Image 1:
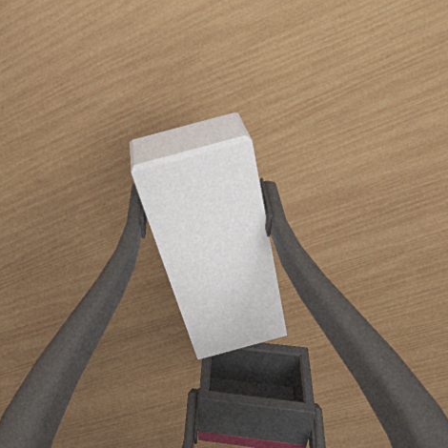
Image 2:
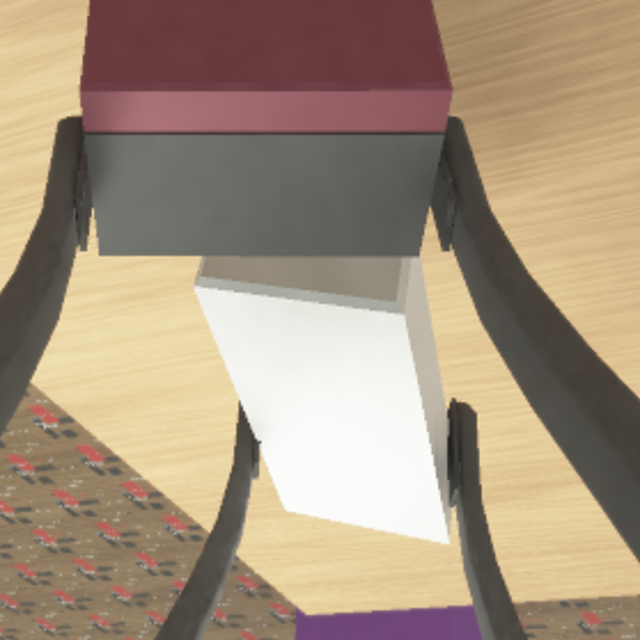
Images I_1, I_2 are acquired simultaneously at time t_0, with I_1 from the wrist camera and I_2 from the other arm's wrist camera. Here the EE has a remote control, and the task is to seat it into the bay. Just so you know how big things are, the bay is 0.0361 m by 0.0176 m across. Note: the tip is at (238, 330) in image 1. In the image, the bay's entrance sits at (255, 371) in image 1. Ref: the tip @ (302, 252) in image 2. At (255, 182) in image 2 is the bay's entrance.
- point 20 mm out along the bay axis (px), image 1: (259, 342)
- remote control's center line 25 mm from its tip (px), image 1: (226, 288)
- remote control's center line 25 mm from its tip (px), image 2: (325, 331)
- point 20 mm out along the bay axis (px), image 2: (252, 259)
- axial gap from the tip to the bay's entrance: 22.1 mm
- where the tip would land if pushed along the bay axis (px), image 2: (309, 167)
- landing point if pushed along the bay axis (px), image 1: (235, 362)
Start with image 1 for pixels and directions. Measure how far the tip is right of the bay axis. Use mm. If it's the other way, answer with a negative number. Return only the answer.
-8.5
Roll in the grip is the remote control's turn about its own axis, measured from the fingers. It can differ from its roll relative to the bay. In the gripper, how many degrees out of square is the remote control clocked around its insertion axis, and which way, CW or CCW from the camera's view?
7° CCW
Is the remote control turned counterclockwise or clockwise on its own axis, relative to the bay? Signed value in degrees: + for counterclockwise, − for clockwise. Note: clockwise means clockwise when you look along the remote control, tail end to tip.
15
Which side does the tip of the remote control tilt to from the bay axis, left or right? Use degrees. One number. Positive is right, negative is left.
12
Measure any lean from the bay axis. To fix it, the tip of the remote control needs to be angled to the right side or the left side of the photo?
It needs to be angled to the left side.
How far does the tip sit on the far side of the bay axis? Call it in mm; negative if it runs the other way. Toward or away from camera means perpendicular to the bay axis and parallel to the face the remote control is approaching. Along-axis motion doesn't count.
1.8
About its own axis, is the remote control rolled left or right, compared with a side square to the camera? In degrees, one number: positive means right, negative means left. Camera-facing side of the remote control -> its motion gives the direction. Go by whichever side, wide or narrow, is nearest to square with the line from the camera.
0
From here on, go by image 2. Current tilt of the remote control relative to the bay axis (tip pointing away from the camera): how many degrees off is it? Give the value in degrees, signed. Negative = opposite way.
-2
